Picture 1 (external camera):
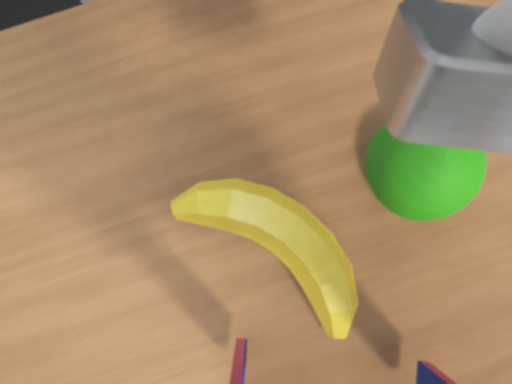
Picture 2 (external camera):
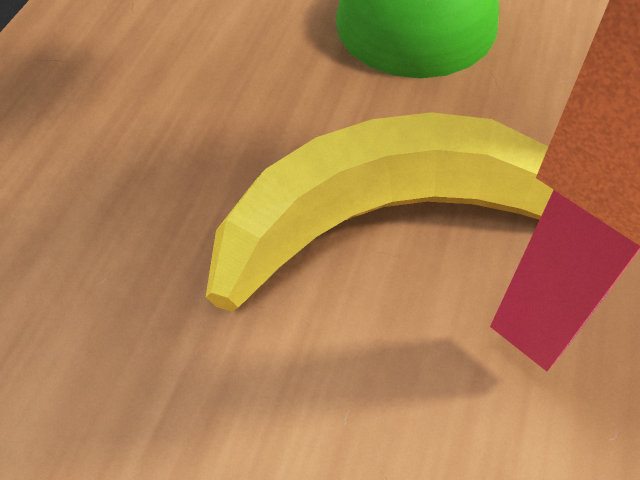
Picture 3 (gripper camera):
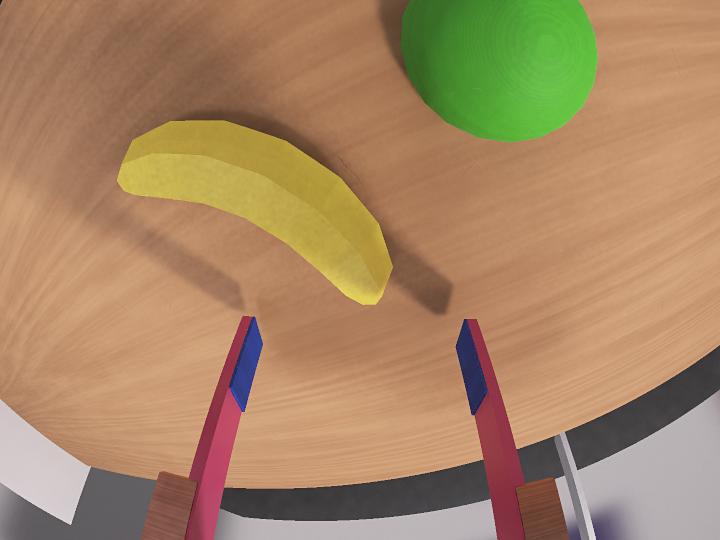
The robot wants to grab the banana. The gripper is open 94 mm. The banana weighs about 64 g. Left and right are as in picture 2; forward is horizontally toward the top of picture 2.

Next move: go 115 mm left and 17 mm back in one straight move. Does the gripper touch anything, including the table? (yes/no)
yes
